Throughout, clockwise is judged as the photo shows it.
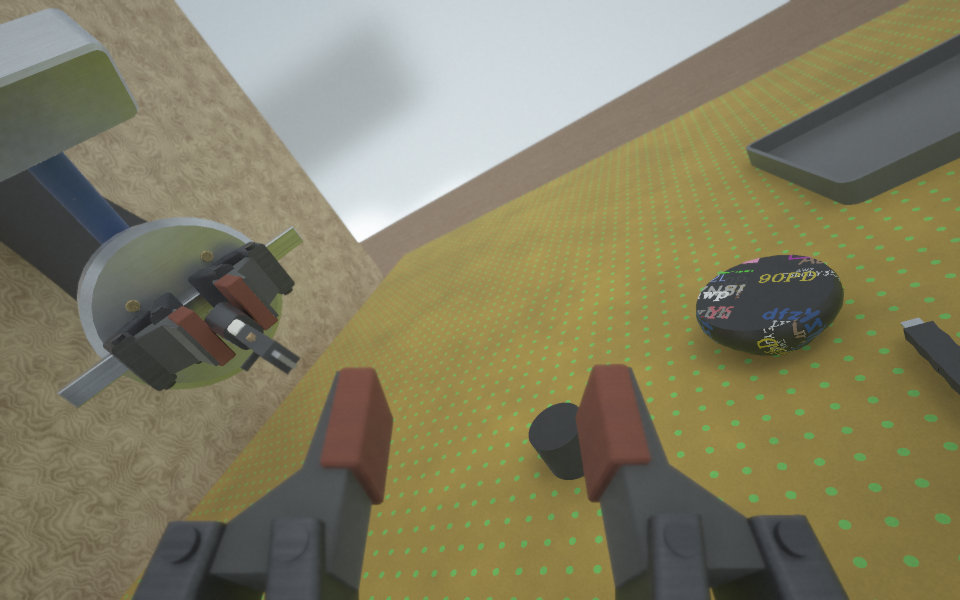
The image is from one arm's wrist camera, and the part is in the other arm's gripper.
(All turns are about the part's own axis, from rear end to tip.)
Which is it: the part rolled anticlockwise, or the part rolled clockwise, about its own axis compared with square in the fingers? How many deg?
12 degrees anticlockwise
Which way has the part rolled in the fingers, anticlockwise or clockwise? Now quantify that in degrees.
12 degrees anticlockwise
